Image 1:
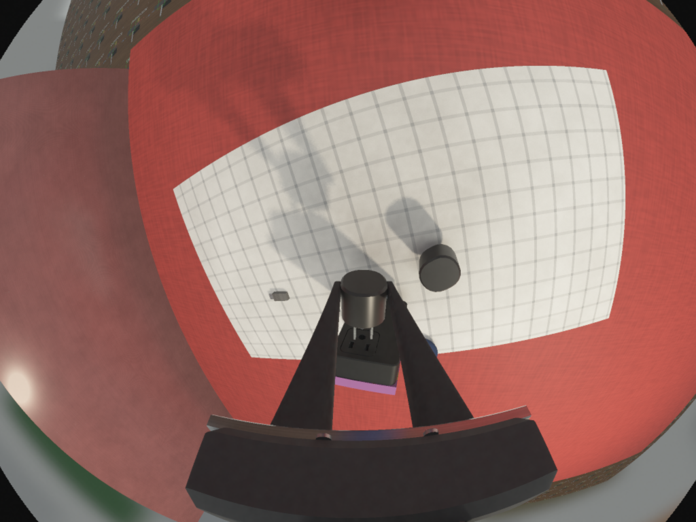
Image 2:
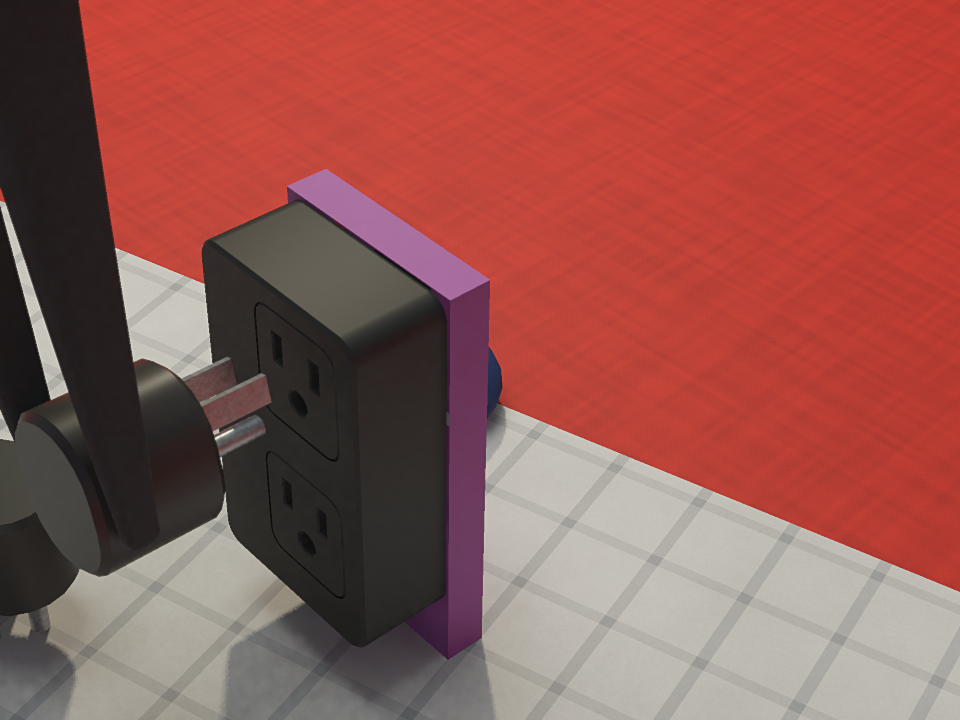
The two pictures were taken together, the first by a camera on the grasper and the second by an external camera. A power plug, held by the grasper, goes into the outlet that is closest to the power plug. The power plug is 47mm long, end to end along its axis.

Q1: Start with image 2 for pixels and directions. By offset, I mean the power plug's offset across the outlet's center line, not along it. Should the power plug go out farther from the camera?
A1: No
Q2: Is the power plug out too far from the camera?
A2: Yes
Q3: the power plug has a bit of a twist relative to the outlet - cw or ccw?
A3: ccw
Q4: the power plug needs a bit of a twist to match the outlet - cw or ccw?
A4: cw
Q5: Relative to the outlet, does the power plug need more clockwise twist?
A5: Yes.
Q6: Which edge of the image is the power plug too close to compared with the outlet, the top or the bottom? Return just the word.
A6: top
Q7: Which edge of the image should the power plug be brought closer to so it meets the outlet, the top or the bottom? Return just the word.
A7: bottom
